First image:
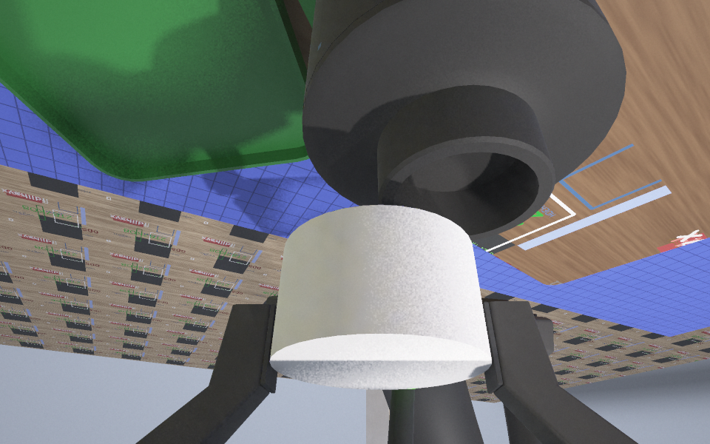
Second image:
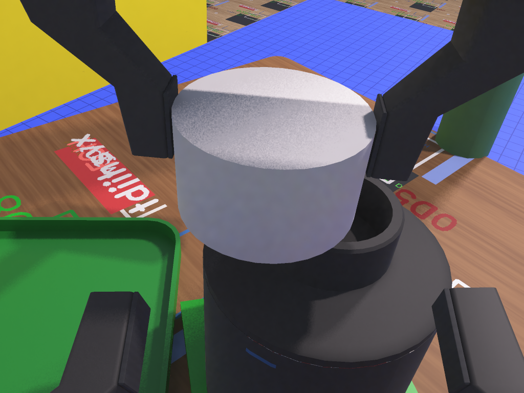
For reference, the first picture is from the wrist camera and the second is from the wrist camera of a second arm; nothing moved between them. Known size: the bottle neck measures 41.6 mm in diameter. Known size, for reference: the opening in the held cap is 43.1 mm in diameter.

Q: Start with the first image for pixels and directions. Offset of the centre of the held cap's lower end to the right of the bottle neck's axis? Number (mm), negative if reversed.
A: -22.7
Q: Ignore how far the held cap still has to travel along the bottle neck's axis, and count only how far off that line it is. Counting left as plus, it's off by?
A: 22.7 mm
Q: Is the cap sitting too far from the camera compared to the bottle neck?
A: Yes
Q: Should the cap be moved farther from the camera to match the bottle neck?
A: No
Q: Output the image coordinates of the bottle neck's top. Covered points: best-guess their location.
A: [463, 200]
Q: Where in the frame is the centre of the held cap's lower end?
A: [377, 258]
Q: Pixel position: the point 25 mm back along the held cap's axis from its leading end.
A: [379, 356]
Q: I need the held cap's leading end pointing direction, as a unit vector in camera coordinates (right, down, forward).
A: [0.01, -0.84, 0.55]
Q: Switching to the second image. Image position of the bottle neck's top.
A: [336, 202]
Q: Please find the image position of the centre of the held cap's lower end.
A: [266, 199]
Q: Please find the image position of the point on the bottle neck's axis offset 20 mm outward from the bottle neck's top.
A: [348, 147]
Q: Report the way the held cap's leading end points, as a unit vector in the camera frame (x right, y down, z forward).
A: [-0.06, 0.77, 0.63]
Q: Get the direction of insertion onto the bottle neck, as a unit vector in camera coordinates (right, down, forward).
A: [-0.06, 0.77, 0.63]
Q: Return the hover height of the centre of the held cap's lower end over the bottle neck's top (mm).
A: 8.8 mm
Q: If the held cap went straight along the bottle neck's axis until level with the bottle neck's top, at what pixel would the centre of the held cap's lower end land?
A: [264, 222]
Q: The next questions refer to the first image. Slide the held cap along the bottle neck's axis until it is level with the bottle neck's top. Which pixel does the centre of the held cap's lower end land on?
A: [376, 229]
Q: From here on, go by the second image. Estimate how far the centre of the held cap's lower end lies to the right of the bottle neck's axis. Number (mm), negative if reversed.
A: -20.1
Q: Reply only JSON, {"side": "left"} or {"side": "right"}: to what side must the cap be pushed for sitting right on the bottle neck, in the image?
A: {"side": "right"}
